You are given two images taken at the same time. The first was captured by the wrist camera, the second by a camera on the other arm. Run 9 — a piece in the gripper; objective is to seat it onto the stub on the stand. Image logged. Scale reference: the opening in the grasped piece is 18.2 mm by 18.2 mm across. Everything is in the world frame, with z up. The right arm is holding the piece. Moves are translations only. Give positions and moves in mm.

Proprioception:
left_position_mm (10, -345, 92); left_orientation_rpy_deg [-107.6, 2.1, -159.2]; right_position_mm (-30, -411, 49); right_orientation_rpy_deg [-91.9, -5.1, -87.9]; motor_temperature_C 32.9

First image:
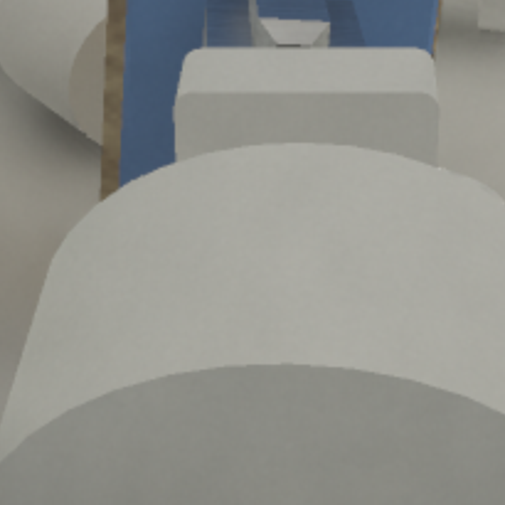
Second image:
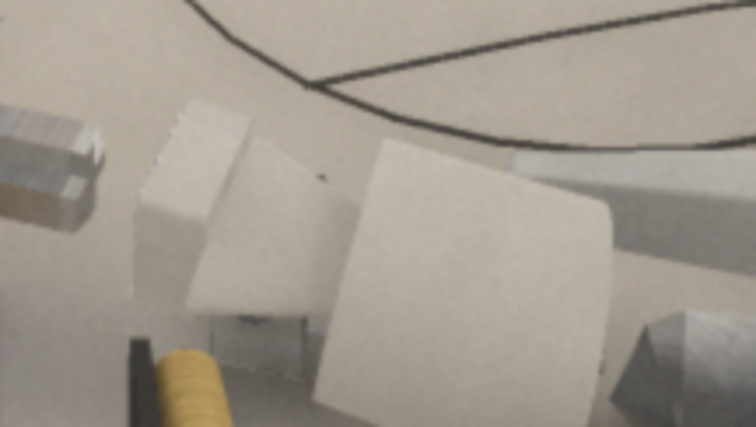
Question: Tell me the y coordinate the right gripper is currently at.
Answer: -411
